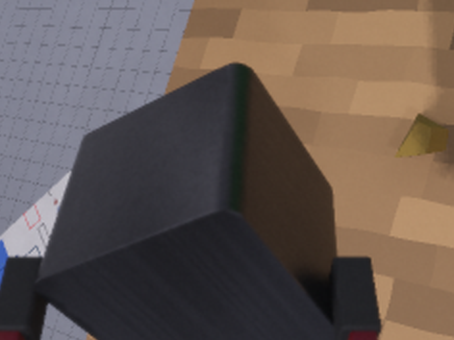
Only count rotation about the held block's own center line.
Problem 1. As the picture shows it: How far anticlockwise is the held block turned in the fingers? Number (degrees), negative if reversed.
31
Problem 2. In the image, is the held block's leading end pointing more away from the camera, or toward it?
Away
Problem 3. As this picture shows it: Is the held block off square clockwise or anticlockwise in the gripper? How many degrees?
31° anticlockwise
